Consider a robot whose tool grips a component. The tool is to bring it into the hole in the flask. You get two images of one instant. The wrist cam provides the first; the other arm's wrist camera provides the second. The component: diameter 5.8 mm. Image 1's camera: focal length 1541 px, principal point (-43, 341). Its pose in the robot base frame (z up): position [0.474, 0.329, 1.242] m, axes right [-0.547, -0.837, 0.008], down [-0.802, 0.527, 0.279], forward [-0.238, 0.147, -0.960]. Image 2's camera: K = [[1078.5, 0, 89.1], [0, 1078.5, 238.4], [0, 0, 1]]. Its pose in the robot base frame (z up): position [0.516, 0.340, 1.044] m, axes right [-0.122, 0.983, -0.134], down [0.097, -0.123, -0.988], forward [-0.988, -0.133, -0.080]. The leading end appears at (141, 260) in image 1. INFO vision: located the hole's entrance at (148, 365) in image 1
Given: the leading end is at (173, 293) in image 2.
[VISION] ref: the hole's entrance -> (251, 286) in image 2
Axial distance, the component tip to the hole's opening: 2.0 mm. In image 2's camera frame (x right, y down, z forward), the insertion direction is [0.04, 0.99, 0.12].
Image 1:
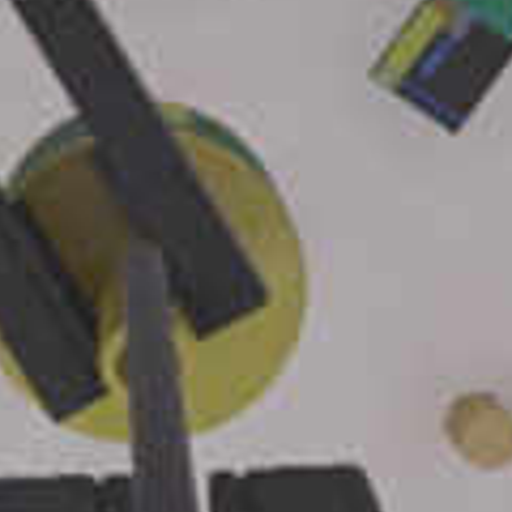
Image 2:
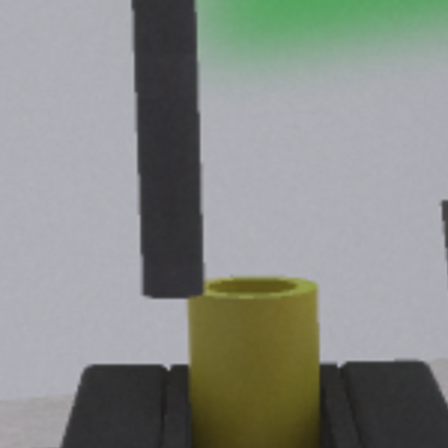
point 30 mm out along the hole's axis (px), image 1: (155, 441)
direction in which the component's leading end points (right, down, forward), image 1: [0.09, -0.31, 0.95]
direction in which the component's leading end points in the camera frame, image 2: [0.04, 0.99, 0.12]
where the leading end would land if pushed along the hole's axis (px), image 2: (174, 314)
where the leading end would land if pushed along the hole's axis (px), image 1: (141, 256)

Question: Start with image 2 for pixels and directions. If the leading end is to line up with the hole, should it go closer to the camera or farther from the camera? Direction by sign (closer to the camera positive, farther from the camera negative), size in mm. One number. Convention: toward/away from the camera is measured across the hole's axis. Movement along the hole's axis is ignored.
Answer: -14.5

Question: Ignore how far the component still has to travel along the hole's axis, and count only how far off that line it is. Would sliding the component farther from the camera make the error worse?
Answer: No
